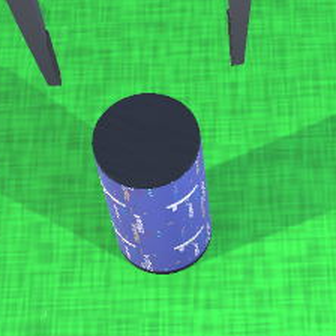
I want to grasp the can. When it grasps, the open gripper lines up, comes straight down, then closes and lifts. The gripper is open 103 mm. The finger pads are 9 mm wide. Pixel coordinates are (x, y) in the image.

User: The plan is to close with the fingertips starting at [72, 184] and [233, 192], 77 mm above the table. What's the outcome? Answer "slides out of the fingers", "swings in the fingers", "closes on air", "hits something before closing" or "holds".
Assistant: holds
